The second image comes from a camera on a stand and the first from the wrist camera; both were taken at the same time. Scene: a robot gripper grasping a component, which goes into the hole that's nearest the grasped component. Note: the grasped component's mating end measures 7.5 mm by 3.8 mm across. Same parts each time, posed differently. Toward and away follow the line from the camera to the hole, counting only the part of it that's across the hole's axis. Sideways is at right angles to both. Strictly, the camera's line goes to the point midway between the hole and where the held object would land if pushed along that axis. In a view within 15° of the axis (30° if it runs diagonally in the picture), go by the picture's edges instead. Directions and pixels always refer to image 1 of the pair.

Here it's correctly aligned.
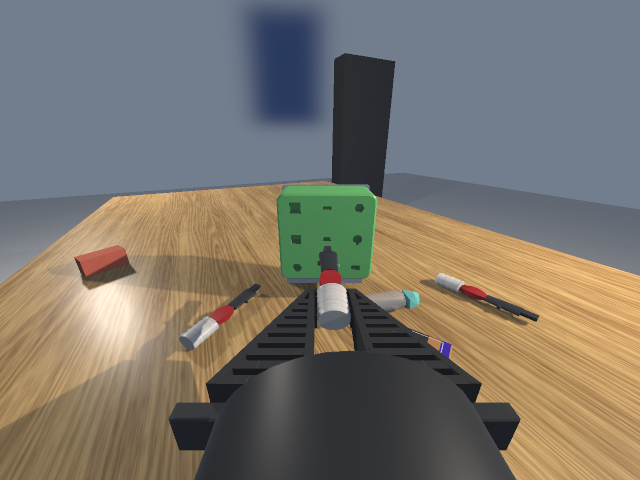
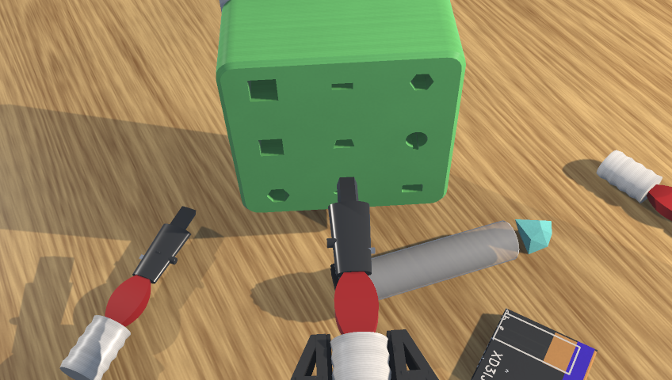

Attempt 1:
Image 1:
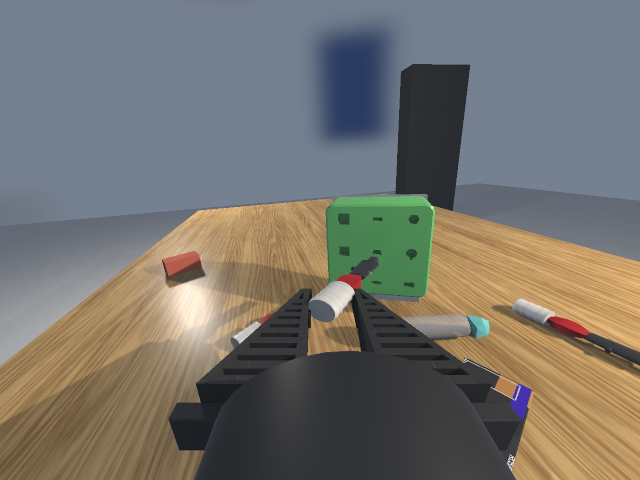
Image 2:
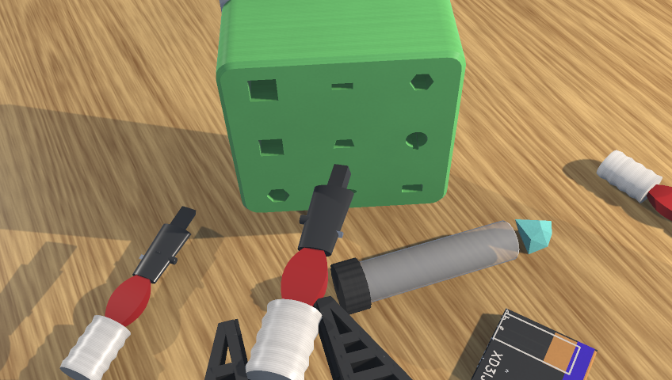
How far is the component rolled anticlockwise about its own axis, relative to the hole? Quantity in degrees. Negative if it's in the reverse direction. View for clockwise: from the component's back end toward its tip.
1

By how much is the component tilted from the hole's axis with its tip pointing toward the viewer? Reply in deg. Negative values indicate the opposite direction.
-4

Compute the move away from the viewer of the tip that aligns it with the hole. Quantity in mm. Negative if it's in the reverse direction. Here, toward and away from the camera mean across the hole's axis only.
-1.2

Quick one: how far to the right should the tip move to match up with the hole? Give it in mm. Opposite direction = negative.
1.5

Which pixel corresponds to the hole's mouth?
[376, 252]

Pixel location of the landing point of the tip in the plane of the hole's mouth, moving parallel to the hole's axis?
[374, 253]

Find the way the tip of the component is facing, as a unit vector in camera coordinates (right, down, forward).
[0.50, -0.23, 0.83]

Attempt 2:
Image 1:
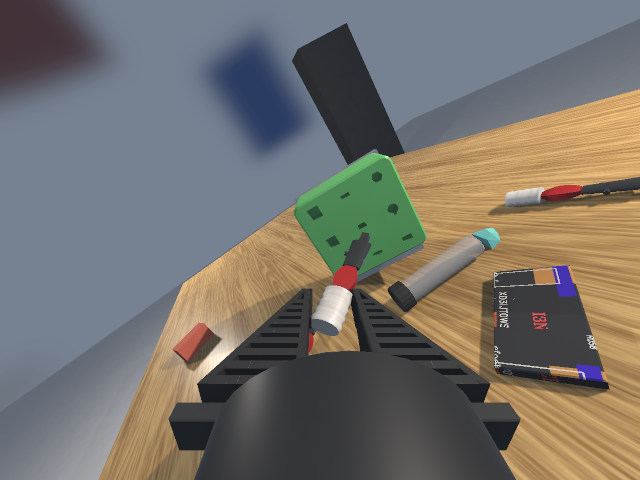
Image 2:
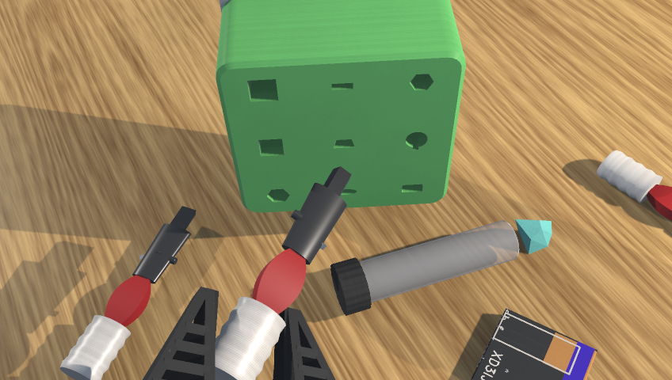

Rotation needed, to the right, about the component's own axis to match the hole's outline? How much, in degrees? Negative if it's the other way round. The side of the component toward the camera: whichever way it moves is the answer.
-31

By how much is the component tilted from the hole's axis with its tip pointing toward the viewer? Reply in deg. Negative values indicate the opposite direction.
1

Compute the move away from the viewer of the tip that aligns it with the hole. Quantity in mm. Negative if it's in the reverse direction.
-3.5

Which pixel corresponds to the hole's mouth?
[362, 225]

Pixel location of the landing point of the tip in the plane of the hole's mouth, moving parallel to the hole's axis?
[363, 229]

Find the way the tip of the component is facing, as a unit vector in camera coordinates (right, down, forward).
[0.39, -0.56, 0.74]

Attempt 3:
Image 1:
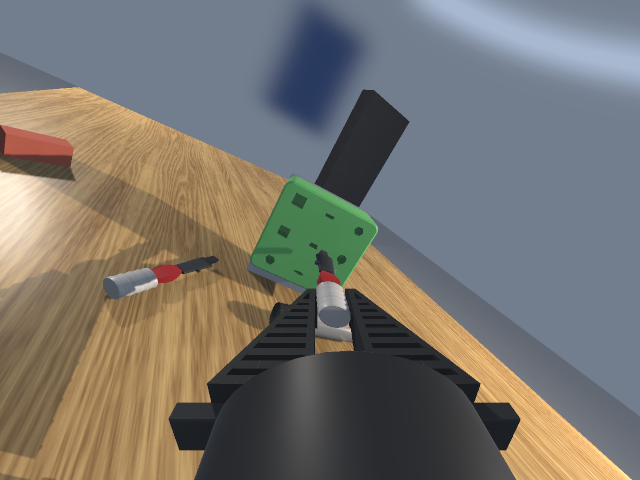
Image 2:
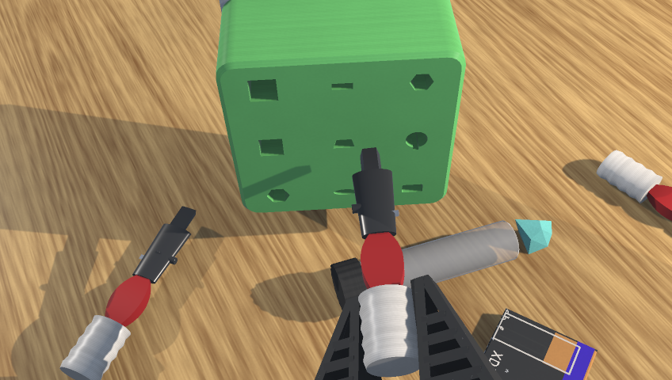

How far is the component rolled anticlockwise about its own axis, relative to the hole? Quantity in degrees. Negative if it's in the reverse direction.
4

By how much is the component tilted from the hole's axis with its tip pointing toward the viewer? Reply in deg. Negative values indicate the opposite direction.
-2

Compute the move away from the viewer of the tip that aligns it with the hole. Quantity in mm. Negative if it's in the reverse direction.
-4.7

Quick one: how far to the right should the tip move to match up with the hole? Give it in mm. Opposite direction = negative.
-8.1

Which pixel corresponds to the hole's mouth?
[313, 245]

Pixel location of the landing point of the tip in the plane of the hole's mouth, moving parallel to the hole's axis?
[323, 250]

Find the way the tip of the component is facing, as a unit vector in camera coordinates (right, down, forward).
[-0.04, -0.31, 0.95]

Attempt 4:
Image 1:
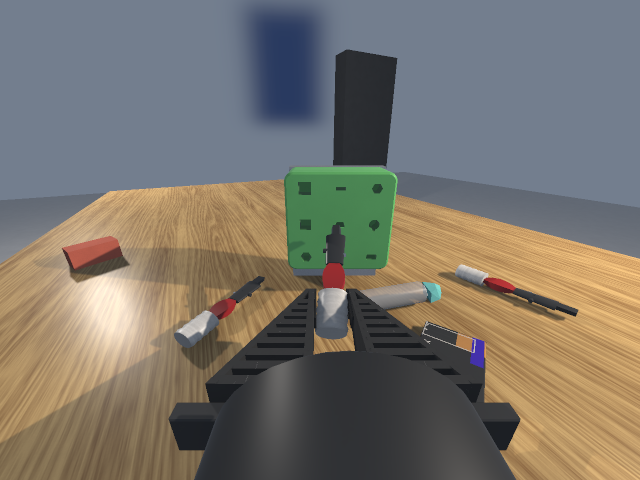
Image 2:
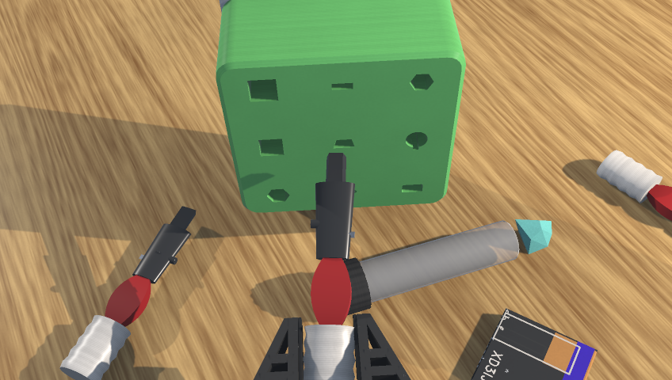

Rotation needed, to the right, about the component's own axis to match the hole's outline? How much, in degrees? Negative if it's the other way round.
3

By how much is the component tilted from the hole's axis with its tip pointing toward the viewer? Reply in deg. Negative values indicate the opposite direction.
17

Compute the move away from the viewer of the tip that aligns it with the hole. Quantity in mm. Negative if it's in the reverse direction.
0.8

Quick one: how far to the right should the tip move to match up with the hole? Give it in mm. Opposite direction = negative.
3.1

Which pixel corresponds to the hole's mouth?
[339, 224]

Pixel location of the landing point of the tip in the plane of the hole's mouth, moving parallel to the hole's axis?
[335, 224]

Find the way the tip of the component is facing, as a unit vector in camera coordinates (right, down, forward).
[0.09, -0.65, 0.75]
